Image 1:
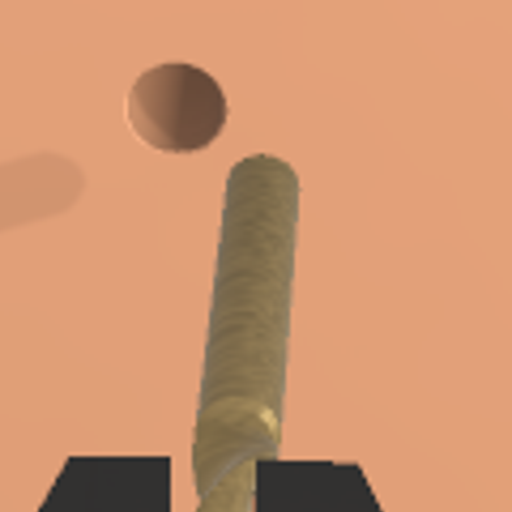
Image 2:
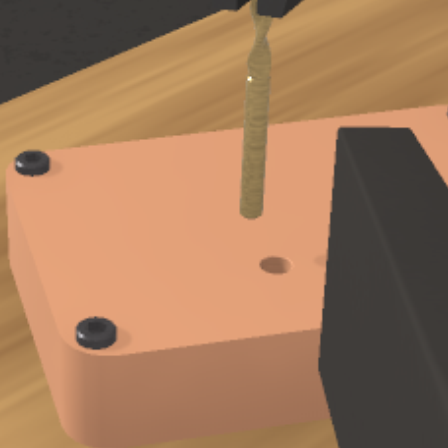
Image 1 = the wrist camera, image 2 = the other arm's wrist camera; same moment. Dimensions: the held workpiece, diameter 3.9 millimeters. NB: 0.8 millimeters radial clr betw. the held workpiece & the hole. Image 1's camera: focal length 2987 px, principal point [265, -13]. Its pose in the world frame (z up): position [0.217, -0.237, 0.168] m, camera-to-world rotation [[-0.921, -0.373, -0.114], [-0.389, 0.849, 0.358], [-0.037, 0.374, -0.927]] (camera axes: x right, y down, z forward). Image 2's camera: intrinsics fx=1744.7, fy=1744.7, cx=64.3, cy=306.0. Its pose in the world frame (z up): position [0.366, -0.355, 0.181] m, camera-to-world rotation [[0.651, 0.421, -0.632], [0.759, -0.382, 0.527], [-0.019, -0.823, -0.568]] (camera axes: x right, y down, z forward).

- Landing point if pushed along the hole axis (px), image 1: [269, 117]
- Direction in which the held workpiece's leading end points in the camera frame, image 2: [0.01, 0.82, 0.57]
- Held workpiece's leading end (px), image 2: [251, 214]
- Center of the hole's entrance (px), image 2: [276, 264]

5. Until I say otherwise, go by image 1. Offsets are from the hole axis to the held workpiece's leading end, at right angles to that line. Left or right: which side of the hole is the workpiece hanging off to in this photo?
right

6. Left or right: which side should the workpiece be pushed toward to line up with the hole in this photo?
left
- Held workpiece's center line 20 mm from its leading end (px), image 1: [244, 374]
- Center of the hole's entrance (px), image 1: [175, 109]
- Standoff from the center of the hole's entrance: 8 mm
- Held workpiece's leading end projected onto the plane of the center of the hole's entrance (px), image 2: [248, 256]
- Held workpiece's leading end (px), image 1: [263, 184]
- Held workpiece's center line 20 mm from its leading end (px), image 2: [256, 107]
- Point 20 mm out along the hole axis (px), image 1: [148, 279]

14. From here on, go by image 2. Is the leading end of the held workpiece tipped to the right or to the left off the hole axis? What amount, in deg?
0°
